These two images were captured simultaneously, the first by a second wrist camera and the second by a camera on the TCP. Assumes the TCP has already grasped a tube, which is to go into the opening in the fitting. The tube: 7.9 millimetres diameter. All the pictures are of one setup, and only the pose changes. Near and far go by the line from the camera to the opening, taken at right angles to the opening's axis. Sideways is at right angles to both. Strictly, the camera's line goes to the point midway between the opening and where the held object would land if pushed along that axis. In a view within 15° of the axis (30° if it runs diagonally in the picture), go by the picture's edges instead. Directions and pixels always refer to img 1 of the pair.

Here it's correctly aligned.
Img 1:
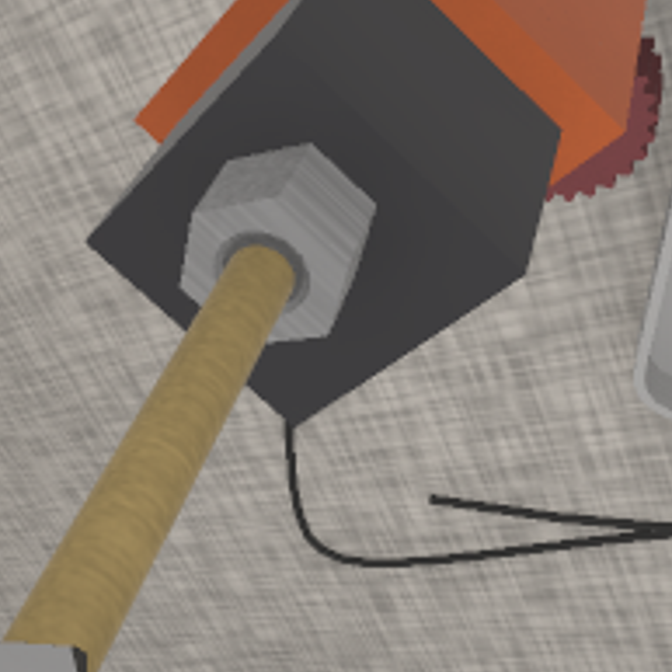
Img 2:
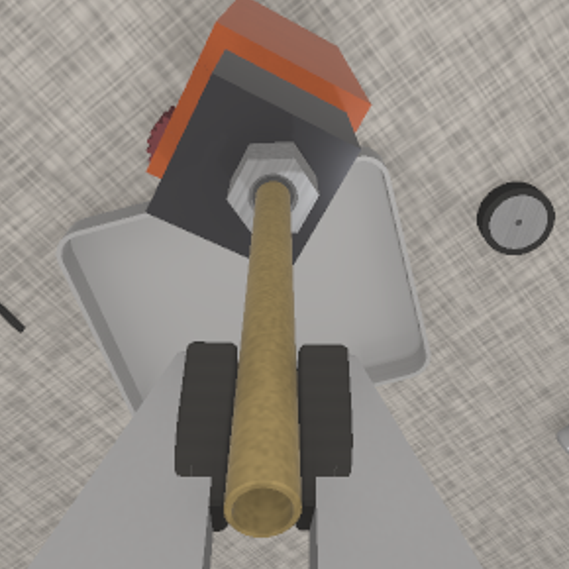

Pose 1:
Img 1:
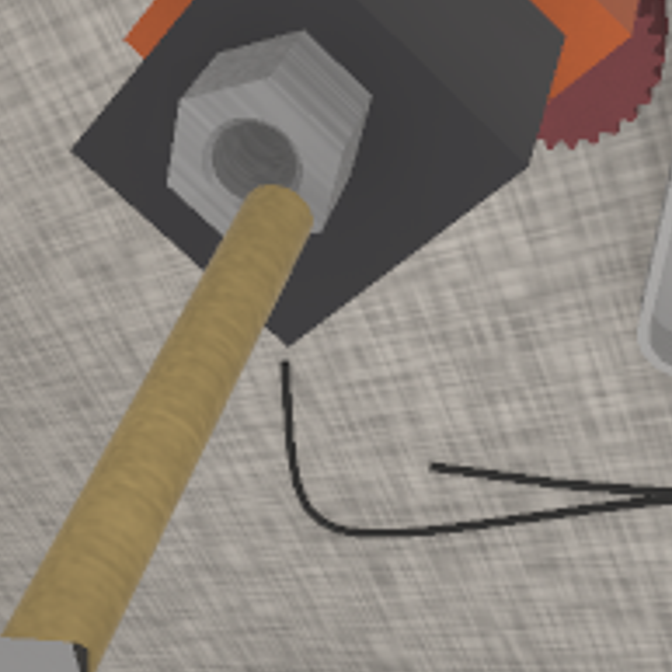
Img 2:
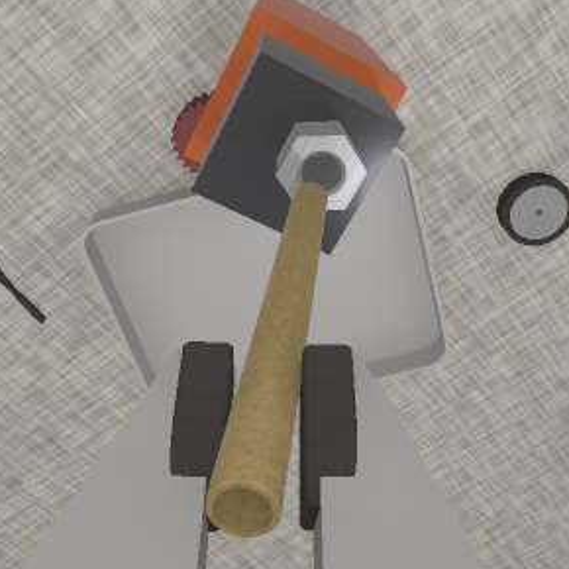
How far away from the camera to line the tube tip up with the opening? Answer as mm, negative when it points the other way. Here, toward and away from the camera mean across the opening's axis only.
-1.5
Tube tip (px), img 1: (277, 215)
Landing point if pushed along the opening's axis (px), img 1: (285, 201)
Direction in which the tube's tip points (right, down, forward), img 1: [0.41, -0.70, 0.58]
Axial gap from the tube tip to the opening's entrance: 3.2 mm
